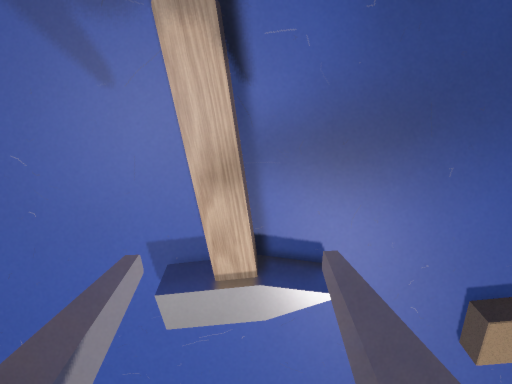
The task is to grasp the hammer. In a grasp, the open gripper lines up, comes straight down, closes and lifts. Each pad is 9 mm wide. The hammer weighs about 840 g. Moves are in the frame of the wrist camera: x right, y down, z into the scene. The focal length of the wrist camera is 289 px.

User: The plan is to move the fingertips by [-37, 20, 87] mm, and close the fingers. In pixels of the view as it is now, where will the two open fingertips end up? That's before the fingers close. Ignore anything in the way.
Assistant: [138, 259] and [239, 257]

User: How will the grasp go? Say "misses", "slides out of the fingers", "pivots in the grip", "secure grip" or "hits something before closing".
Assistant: hits something before closing

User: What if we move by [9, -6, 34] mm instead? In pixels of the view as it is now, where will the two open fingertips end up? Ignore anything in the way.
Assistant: [185, 234] and [324, 231]

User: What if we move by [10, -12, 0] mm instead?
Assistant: [167, 231] and [347, 227]

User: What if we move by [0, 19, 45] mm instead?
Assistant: [174, 276] and [303, 274]

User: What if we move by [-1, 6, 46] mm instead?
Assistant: [172, 252] and [300, 249]

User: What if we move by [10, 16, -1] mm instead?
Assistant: [166, 304] and [348, 300]

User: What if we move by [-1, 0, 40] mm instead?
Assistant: [170, 244] and [303, 242]
